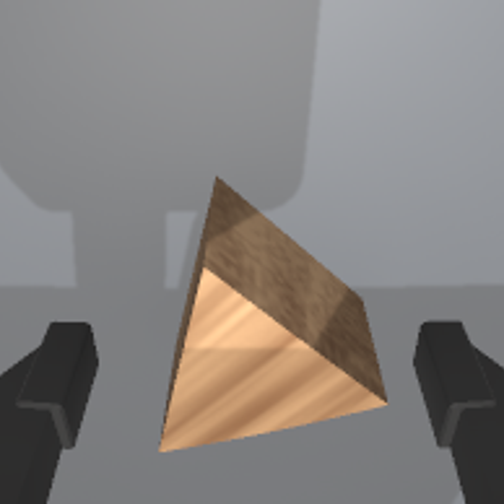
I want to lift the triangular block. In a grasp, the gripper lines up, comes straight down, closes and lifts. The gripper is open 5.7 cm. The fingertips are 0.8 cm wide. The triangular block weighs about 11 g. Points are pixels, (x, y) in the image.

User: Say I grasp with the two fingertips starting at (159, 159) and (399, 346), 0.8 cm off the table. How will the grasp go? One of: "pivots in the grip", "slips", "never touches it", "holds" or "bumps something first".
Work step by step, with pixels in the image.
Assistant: Way in: clear.
The fingers overlap it by 2.0 cm from their tips.
Width at the pads: 3.7 cm
Once gripped, the pads press on it head-on.
Weight: about 11 g
Center of mass: (251, 326), 1.1 cm horizontally from the middle of where it's gripped
The pads can hold that.
Answer: holds
